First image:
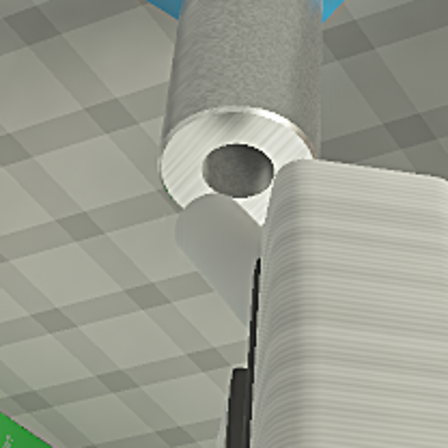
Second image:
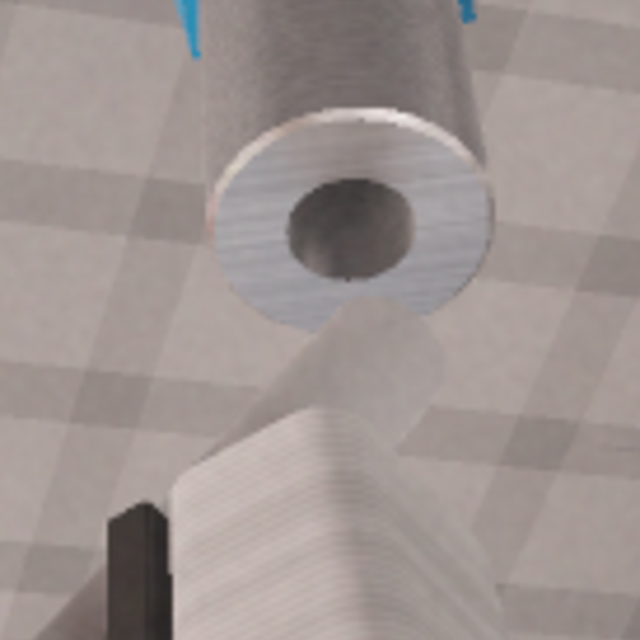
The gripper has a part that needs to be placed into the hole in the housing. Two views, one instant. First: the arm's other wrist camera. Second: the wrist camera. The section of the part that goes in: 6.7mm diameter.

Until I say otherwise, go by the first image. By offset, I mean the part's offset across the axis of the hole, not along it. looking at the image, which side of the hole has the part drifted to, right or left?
left
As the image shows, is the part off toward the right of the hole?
No
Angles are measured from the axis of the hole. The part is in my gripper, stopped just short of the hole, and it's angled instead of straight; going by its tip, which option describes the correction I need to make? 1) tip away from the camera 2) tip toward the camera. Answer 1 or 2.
2
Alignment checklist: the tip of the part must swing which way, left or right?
right
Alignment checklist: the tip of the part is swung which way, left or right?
left
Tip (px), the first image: (209, 227)
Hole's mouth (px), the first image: (238, 171)
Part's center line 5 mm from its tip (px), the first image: (230, 249)
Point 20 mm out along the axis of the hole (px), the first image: (224, 331)
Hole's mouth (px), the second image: (351, 230)
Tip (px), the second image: (387, 353)
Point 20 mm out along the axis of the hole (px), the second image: (381, 502)
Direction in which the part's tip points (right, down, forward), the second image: [0.52, -0.46, 0.72]
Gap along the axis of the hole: 7.8 mm
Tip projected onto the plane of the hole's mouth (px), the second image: (375, 254)
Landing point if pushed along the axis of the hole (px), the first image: (215, 169)
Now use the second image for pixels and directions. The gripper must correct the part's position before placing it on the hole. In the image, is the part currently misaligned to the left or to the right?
To the right
